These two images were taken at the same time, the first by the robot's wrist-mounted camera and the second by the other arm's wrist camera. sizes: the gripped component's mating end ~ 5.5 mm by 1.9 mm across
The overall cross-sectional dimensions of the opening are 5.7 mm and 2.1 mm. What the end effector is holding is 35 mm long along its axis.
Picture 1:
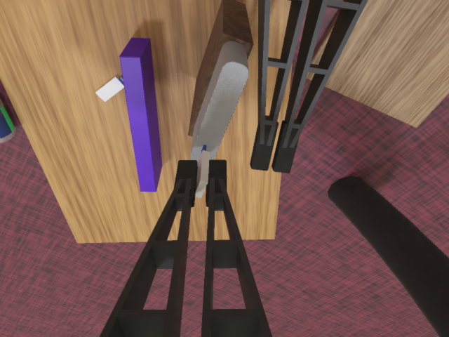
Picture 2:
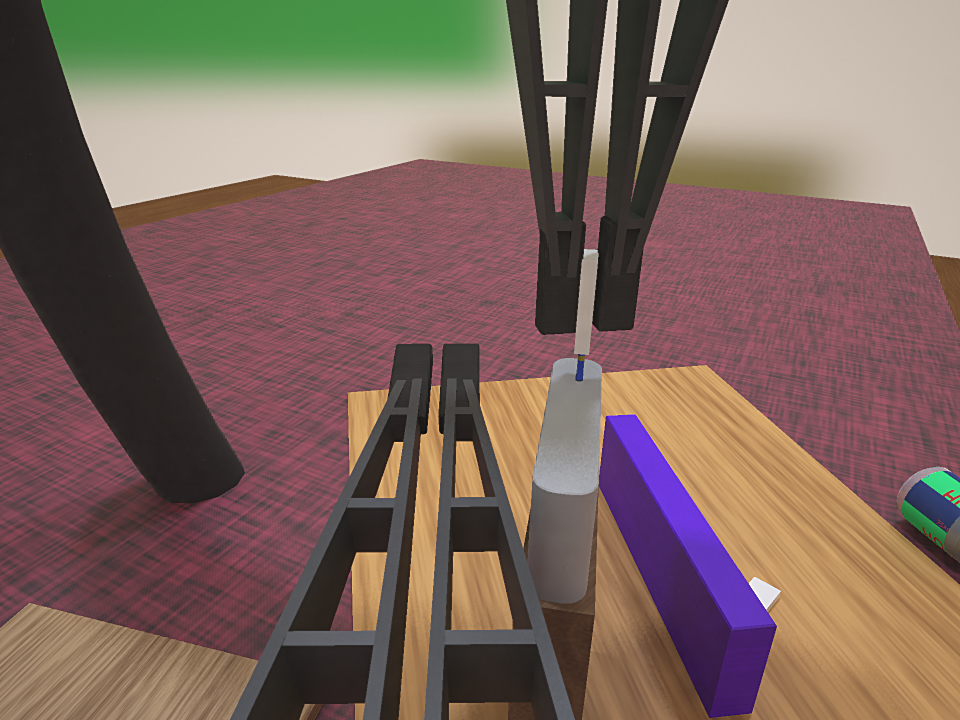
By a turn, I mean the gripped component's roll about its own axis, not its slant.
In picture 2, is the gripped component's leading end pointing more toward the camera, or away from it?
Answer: Away

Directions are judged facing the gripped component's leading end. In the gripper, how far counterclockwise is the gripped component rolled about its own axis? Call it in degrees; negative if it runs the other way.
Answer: 20
